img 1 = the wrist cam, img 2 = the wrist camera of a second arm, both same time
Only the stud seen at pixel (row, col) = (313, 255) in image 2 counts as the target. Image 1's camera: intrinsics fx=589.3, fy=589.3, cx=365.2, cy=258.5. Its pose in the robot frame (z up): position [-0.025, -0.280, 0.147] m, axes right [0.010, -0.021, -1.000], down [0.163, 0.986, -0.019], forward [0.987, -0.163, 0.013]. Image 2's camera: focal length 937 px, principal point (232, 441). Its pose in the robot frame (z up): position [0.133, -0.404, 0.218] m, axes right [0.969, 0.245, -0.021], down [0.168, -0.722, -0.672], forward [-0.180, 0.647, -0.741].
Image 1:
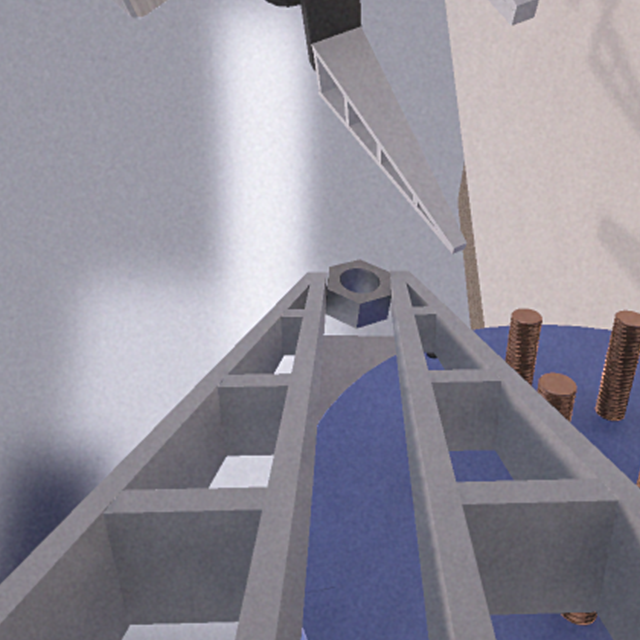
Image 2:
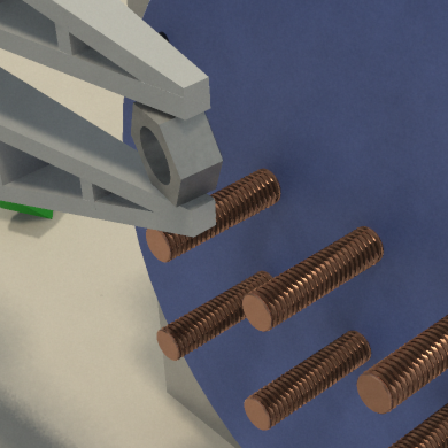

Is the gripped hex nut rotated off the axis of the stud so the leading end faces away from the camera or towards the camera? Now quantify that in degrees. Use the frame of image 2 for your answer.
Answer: Towards, 12.0°
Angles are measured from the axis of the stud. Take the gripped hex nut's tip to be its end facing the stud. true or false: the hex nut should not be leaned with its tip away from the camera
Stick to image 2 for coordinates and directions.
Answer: false
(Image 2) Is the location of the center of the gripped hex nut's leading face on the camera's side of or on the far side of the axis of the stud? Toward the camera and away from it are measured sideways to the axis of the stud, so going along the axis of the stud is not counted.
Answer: Camera's side
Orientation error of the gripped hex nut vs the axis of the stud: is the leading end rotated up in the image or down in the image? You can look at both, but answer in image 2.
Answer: Down
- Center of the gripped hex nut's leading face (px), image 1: (356, 306)
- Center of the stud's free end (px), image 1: (557, 382)
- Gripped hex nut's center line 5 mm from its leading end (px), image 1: (358, 287)
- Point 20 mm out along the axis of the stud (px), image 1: (572, 299)
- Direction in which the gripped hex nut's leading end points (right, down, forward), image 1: [-0.12, 0.81, 0.57]
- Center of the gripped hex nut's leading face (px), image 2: (197, 137)
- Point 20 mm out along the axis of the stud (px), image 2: (171, 364)
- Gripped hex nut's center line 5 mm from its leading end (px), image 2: (166, 151)
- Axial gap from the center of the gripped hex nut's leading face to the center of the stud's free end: 15 mm
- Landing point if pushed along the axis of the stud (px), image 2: (276, 99)
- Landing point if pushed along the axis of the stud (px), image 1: (355, 366)
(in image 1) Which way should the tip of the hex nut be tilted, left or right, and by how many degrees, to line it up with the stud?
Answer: Right, 7.8 degrees
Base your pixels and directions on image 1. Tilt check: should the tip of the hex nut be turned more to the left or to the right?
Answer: right
